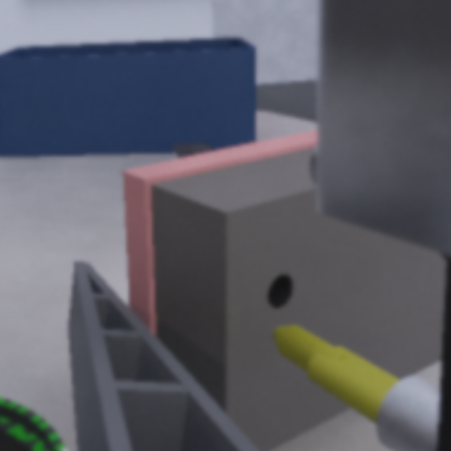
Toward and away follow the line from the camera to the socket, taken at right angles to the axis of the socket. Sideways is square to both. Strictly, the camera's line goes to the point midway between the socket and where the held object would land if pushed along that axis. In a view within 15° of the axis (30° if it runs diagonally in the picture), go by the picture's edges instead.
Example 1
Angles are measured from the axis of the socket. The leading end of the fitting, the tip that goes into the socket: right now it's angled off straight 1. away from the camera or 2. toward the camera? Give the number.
1
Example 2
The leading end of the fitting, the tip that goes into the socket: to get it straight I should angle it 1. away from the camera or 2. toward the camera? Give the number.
2
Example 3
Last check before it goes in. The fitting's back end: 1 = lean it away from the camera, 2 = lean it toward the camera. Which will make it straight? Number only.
1
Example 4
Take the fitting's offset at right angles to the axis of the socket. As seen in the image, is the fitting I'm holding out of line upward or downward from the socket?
downward
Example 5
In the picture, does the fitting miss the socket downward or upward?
It misses downward in the picture.
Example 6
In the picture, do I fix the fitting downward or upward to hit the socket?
Fix it upward in the picture.
